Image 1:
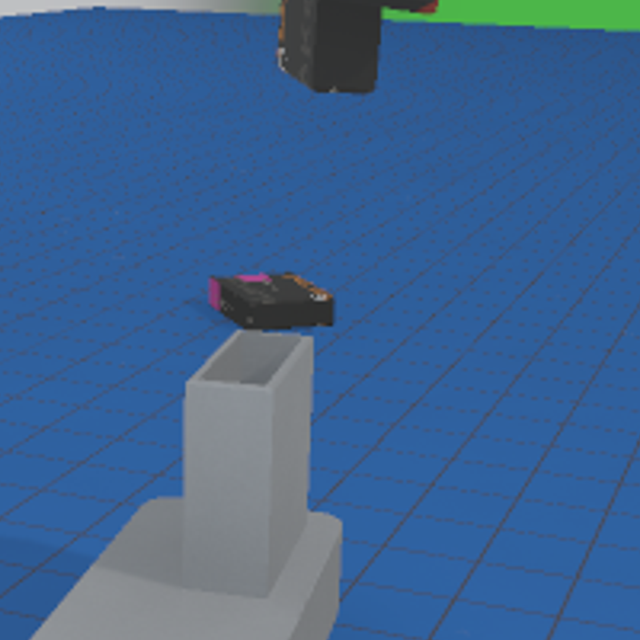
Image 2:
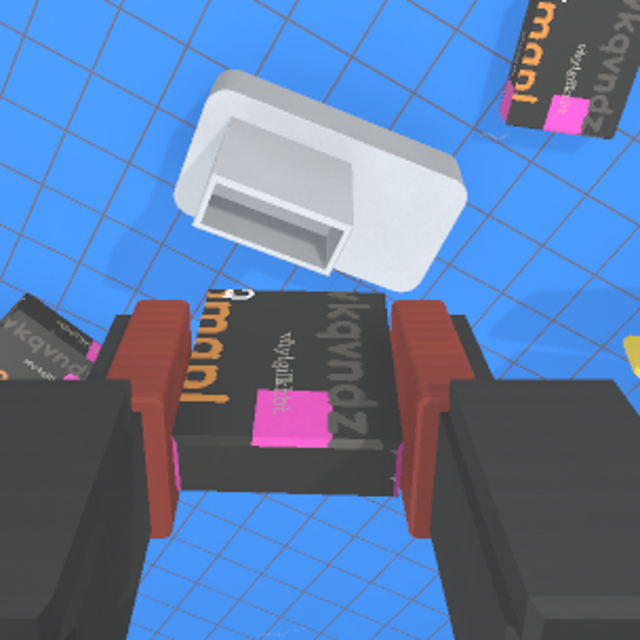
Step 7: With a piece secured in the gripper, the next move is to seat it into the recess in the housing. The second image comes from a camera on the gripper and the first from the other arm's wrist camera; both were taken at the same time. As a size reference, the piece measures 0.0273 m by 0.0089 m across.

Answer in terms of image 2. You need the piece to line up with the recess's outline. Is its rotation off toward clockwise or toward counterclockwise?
It's off toward counterclockwise.
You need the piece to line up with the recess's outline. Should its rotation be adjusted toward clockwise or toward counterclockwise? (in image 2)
It should be adjusted toward clockwise.
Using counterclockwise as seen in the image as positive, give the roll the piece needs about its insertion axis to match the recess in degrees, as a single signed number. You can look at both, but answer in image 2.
-22
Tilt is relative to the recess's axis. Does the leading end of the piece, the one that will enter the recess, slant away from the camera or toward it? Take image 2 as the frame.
away
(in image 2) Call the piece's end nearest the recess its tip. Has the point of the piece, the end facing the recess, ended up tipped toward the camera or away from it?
Away from it
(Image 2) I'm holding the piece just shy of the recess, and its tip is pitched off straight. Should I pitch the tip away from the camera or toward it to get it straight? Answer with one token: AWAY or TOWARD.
TOWARD
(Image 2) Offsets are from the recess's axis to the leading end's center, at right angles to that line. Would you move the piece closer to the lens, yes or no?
No
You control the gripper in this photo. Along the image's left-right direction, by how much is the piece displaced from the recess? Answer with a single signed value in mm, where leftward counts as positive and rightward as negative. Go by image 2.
-6.3 mm
